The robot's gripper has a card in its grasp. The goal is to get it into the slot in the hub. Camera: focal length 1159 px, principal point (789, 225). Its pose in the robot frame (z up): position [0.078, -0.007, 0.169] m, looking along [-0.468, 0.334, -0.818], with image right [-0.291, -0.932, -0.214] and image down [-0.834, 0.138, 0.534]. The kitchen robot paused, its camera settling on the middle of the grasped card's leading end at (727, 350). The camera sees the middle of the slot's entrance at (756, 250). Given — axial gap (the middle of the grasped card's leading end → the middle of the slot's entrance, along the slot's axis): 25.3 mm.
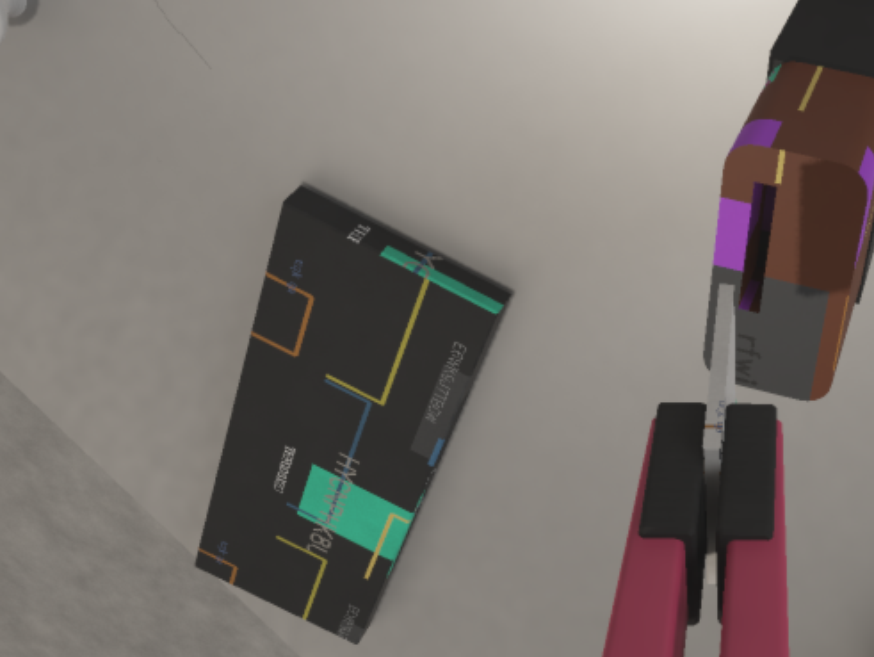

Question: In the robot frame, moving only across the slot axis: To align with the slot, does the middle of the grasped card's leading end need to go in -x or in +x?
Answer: +x
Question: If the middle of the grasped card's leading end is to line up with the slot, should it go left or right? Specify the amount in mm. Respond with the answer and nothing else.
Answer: left, 1.9 mm
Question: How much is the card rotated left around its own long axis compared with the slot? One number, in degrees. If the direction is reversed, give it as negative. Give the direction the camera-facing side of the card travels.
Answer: 6
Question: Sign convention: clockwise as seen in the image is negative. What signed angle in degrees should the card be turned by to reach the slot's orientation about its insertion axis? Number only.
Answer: -6
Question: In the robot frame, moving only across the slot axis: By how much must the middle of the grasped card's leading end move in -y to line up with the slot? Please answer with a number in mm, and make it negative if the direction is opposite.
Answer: -1.7
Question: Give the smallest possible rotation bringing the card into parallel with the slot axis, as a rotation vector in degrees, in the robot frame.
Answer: [-11, 4, 0]
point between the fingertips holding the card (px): (718, 449)
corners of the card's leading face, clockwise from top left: (719, 283), (734, 283), (735, 412), (721, 411)
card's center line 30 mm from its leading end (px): (714, 507)
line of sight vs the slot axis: 37°
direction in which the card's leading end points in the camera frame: [0.01, -0.56, 0.83]
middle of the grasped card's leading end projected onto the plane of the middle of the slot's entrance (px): (768, 253)
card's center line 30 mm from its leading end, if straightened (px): (665, 501)
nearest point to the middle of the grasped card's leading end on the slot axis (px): (715, 346)
